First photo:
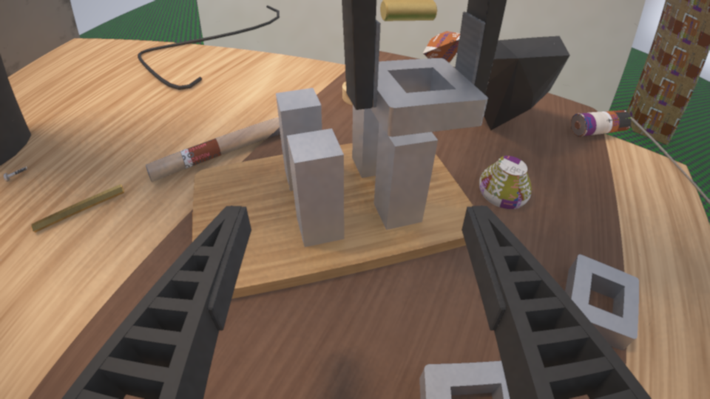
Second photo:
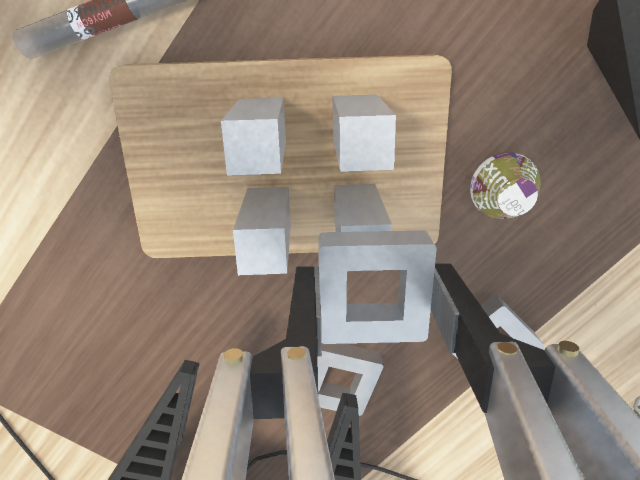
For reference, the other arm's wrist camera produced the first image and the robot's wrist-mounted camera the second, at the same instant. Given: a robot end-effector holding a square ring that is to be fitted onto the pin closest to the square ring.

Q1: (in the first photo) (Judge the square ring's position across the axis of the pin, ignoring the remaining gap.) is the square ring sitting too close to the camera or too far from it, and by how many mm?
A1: too close to the camera, 4.5 mm
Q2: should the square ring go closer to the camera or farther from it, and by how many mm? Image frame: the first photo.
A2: farther from the camera, 4.5 mm
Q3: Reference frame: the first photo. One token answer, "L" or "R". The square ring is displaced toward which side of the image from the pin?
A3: R
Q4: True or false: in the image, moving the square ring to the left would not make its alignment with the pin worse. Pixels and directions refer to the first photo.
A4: True
